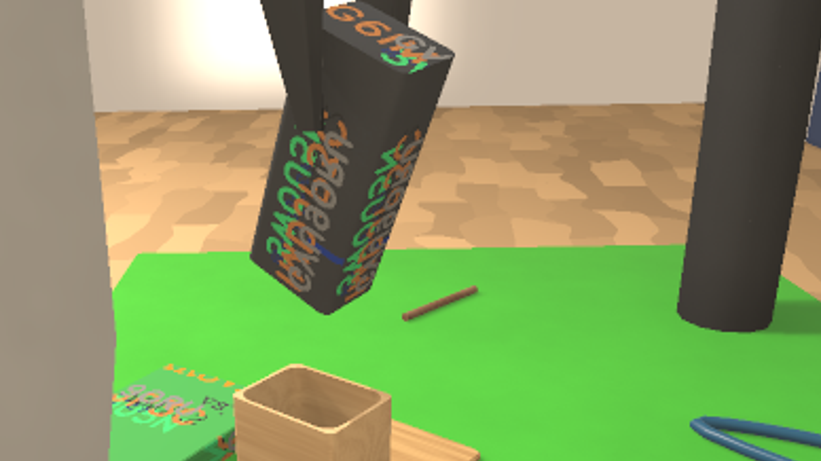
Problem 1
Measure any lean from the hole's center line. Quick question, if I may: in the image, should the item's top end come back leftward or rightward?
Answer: It should come back 14° leftward.
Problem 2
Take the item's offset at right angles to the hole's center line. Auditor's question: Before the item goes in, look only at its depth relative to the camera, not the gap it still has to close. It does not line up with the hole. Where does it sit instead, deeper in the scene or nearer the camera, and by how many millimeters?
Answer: Deeper in the scene, 6.0 mm
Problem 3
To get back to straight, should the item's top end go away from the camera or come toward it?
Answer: Away
